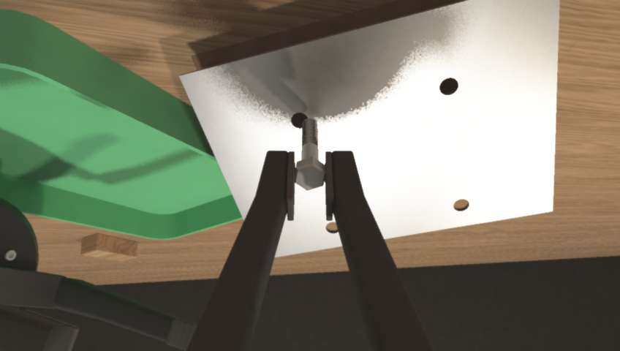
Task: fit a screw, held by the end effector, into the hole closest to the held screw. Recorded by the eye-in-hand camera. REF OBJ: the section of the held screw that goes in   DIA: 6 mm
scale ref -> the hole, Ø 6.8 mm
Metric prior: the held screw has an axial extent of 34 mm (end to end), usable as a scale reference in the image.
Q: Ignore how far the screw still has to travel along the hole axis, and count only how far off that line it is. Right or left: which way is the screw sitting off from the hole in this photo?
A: right
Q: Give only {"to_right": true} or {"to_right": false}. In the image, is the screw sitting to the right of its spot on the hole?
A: {"to_right": true}
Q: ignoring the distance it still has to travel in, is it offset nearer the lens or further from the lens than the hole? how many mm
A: nearer the lens, 2 mm
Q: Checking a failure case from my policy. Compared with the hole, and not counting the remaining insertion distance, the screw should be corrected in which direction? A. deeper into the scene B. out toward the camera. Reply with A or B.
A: A
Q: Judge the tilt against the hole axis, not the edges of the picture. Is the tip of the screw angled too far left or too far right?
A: Too far left
